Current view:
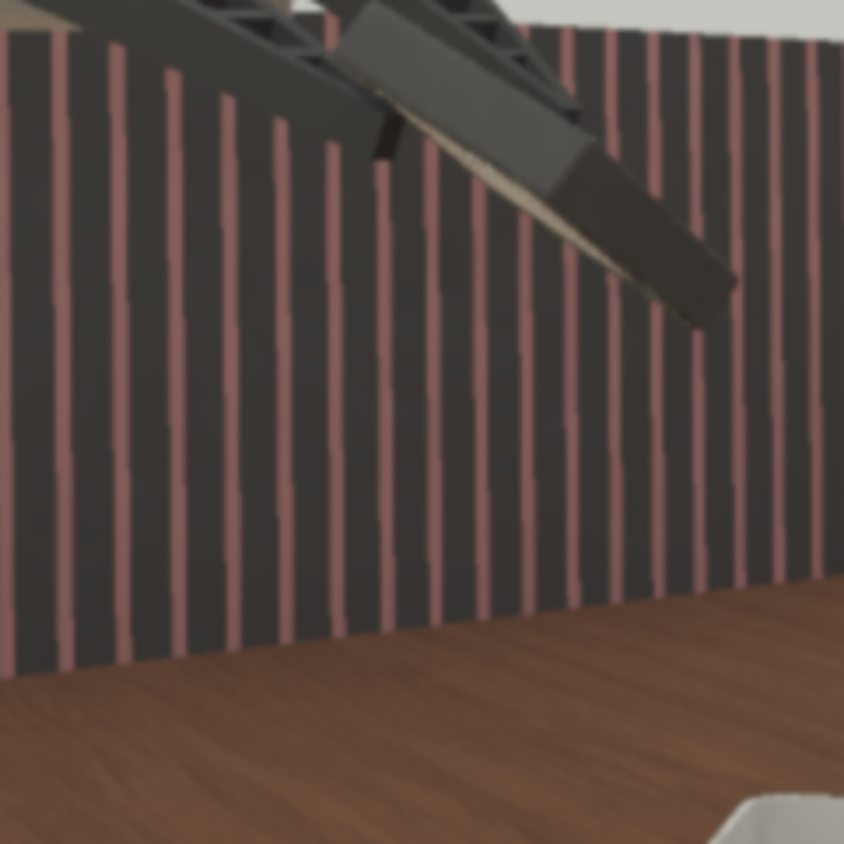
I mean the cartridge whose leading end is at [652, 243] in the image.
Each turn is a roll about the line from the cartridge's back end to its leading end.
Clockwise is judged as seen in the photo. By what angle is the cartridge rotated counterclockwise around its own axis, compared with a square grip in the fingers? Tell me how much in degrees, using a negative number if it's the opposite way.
-31
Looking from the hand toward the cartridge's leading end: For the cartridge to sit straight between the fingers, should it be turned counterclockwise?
No
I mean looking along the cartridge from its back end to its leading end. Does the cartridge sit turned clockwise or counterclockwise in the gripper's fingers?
Counterclockwise
